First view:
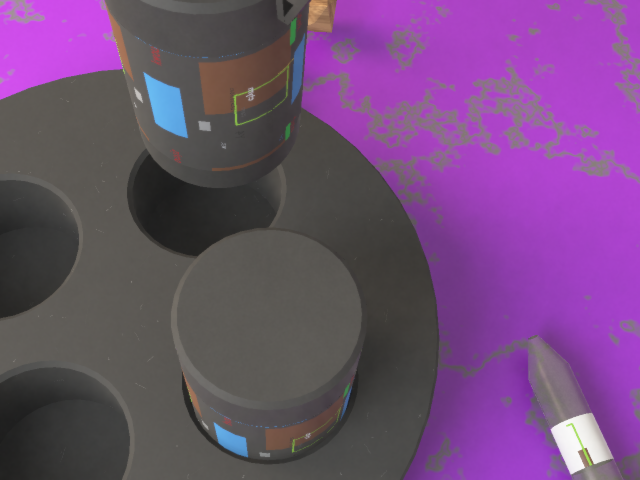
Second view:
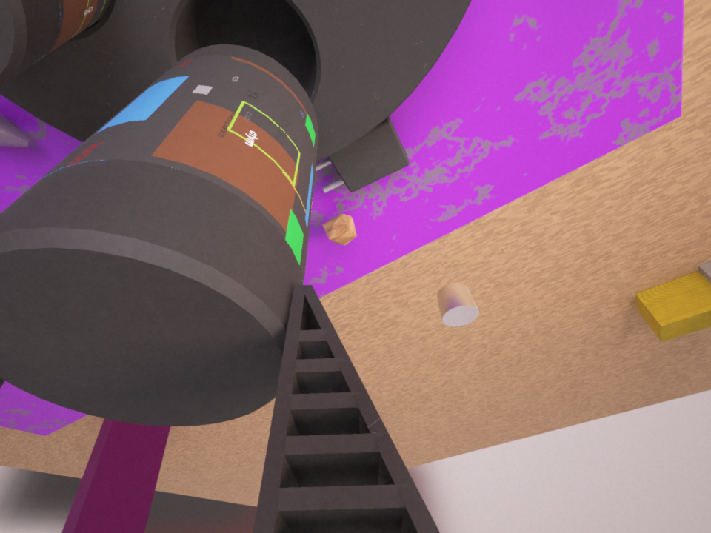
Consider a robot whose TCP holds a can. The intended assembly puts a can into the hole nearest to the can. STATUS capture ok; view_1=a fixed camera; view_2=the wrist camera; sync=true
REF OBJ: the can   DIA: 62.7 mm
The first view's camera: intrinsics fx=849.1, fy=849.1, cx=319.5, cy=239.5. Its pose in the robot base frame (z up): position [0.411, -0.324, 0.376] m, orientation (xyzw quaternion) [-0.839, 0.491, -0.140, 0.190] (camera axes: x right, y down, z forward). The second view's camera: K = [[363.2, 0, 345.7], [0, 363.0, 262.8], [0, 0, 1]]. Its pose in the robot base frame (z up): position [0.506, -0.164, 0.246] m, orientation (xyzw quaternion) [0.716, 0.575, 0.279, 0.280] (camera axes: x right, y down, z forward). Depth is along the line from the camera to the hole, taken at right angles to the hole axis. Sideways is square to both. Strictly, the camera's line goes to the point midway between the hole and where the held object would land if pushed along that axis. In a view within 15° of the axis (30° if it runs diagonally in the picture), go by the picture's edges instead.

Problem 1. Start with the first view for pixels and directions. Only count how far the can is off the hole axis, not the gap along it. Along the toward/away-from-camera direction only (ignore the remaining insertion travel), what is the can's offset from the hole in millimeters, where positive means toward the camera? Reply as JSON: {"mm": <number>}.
{"mm": -7.6}

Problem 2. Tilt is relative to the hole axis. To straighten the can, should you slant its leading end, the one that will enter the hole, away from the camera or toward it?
toward

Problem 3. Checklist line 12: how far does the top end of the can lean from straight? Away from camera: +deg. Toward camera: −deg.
-5°

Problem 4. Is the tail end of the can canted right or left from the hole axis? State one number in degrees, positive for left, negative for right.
0

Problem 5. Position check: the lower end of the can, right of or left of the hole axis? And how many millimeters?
8.6 mm right

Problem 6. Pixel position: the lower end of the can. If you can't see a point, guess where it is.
(220, 118)

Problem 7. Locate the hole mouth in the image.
(207, 187)

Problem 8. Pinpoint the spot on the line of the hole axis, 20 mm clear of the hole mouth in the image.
(203, 162)

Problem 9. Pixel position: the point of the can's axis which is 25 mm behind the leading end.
(217, 83)

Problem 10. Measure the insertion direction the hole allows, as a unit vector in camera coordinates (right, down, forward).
[-0.05, 0.46, 0.89]

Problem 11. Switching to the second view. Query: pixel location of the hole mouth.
(247, 66)

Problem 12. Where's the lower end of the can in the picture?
(242, 129)

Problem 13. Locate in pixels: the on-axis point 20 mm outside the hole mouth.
(242, 83)

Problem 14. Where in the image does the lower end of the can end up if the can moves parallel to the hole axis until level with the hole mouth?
(252, 92)

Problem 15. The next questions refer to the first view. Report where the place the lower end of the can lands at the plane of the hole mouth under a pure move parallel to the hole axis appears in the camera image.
(225, 170)

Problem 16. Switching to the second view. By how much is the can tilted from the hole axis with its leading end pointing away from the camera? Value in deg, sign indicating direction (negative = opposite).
1

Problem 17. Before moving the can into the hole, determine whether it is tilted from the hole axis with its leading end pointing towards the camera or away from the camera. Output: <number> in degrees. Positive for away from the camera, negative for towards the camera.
1
